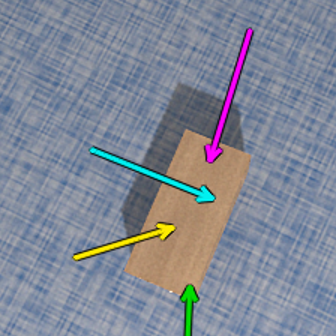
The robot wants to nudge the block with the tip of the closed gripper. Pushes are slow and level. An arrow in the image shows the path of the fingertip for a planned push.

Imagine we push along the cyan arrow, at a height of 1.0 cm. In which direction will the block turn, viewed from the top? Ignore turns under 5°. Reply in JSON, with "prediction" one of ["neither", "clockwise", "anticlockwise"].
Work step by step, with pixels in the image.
The push goes from (92, 149) to (211, 198).
In the image, it goes mostly right.
The center of mass is at (190, 218).
The push's line passes above the center of mass.
Pushing right, above the center of mass, turns it clockwise.
Answer: {"prediction": "clockwise"}
